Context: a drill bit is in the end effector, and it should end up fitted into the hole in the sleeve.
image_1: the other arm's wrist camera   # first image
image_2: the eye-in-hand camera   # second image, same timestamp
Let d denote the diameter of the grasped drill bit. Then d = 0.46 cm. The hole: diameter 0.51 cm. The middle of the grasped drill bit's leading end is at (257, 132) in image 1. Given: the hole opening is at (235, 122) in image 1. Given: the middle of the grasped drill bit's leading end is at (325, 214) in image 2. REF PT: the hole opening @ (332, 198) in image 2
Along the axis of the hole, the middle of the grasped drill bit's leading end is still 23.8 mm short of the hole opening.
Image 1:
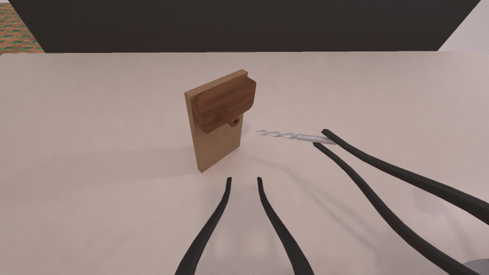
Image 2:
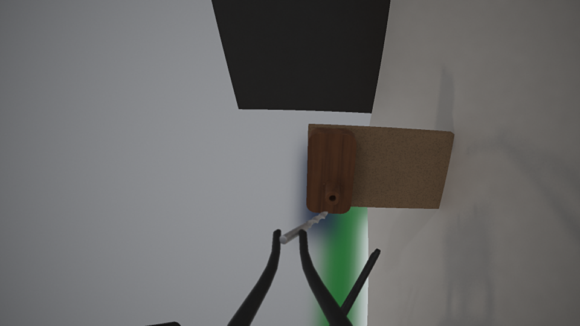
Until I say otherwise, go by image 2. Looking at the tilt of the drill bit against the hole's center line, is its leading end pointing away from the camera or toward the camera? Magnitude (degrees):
away, 19°
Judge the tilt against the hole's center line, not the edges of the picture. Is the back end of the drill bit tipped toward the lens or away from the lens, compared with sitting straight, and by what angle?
Toward the lens, 19°
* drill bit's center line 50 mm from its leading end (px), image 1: (321, 139)
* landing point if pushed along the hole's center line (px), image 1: (237, 117)
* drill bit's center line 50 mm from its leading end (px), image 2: (291, 235)
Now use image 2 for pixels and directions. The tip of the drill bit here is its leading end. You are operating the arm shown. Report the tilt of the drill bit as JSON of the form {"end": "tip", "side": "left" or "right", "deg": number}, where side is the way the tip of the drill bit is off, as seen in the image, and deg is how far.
{"end": "tip", "side": "right", "deg": 20}
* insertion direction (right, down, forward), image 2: [0.11, -0.39, 0.91]
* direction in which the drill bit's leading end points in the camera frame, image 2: [0.45, -0.07, 0.89]
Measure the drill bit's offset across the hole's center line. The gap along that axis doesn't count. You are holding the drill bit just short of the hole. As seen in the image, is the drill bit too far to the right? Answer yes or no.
No
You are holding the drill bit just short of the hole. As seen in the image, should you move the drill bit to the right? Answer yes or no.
Yes
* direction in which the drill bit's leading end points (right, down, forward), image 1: [-0.86, -0.12, 0.49]
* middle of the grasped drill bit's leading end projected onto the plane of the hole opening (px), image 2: (325, 196)
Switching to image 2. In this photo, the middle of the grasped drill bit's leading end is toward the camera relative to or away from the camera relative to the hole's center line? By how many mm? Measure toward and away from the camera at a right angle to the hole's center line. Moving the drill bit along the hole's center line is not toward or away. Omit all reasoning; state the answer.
toward, 1.8 mm
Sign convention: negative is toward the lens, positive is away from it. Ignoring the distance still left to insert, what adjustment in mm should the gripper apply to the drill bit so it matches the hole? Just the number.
1.8
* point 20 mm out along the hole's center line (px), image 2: (333, 213)
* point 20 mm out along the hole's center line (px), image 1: (251, 134)
